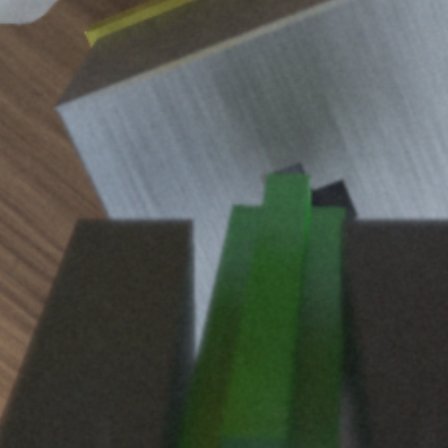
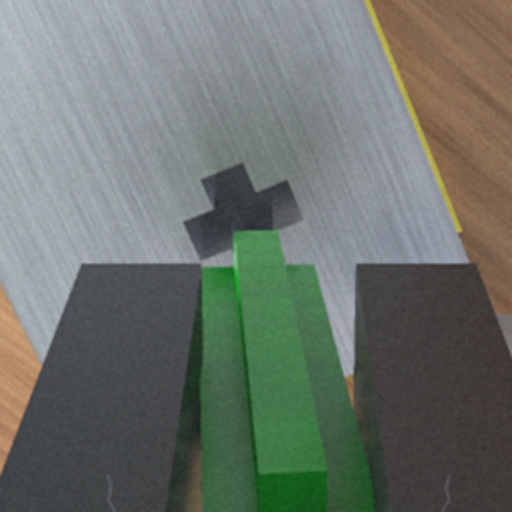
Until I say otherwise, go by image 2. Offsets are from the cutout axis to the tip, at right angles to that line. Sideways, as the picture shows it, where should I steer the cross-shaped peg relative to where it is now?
Further left
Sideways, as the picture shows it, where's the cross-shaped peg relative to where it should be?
Too far right
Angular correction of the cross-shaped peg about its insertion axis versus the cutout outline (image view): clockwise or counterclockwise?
counterclockwise
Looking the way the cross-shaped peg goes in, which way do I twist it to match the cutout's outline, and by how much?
Counterclockwise, 22°
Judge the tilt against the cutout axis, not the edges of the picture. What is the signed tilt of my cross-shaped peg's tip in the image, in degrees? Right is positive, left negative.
-3°
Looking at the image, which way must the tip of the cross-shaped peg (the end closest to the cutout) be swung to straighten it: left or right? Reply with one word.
right
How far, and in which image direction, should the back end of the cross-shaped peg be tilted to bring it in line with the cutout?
3° to the left
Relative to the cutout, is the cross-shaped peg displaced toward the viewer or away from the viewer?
Away from the viewer
